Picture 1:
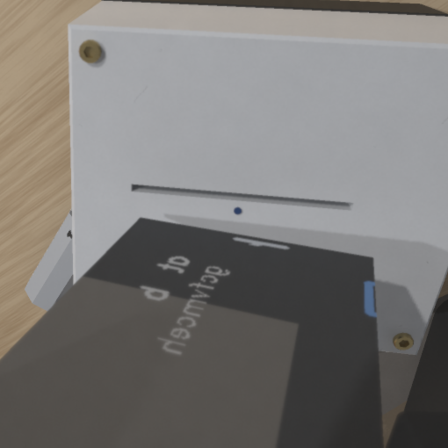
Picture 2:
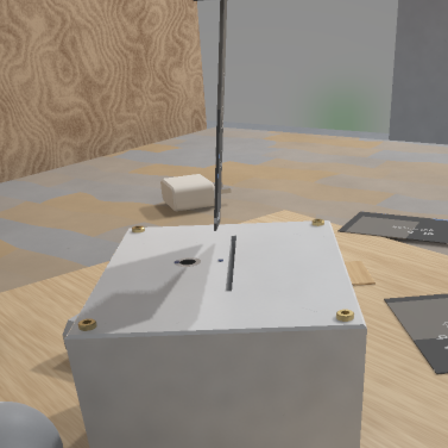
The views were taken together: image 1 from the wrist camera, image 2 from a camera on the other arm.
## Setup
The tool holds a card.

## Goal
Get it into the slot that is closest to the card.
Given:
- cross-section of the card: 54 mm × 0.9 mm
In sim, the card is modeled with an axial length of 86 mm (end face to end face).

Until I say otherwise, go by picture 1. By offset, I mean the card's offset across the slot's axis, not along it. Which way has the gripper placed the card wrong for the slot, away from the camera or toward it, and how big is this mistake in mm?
Away from the camera, 4.3 mm.
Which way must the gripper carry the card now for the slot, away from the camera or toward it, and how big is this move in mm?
Toward the camera, 4.3 mm.
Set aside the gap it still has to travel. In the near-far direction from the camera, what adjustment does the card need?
Move it nearer the camera.
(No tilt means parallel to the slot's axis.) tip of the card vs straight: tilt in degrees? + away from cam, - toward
+8°
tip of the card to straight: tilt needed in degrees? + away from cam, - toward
-8°
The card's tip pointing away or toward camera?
away
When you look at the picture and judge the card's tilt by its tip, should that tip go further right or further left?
The tip should go further left.
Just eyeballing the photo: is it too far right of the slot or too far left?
It's too far right.
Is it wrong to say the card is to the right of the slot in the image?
No
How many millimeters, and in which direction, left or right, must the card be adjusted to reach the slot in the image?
1.0 mm, left
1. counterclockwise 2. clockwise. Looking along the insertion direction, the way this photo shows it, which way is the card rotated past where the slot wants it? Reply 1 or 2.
1
